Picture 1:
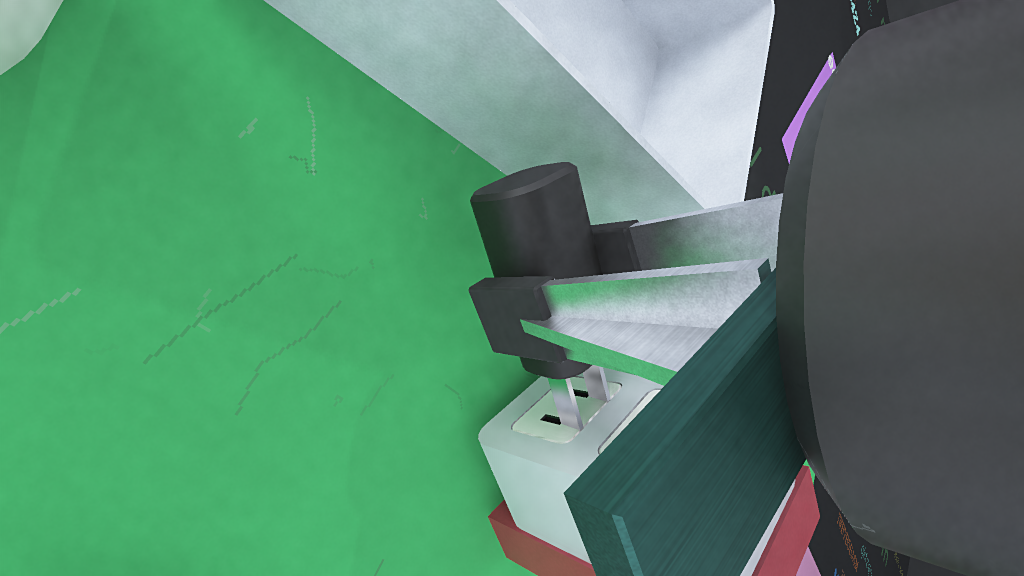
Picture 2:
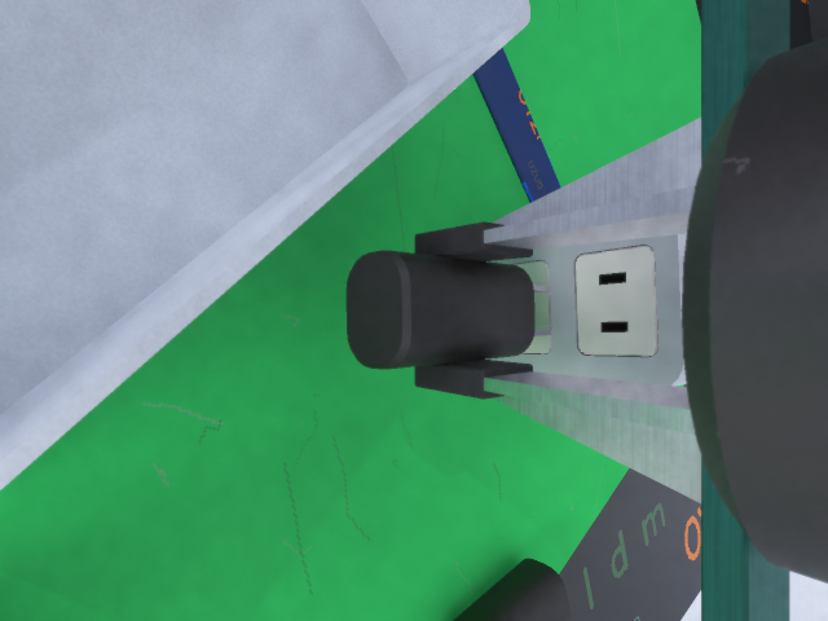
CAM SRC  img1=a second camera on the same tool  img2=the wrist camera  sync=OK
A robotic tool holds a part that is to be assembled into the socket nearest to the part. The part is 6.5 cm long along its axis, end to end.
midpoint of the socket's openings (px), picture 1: (566, 406)
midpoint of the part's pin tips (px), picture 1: (586, 412)
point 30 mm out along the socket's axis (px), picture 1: (531, 312)
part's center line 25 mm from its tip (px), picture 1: (564, 331)
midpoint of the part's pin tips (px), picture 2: (541, 311)
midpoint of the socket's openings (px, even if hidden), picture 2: (519, 308)
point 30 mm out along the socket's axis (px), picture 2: (449, 308)
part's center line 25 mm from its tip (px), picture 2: (490, 310)
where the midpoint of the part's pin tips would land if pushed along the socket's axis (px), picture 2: (542, 311)
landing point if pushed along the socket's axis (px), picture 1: (587, 413)

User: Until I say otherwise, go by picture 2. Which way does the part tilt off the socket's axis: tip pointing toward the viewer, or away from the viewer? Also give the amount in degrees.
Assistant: 5 degrees away

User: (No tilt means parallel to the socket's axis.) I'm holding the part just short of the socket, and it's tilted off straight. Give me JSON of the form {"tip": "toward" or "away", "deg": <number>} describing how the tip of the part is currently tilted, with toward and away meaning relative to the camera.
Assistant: {"tip": "away", "deg": 5}

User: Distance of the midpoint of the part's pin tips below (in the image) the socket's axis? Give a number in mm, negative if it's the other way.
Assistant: 1

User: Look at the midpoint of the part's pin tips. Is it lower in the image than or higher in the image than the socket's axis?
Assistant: lower

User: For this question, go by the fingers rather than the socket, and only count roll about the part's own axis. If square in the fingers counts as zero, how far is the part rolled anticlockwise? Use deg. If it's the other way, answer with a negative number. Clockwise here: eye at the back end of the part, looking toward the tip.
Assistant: 2

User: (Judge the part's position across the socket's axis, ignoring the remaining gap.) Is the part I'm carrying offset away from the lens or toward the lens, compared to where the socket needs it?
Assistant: It's offset toward the lens.

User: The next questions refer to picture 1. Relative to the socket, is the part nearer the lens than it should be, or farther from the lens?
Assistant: Nearer

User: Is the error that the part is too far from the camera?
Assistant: No
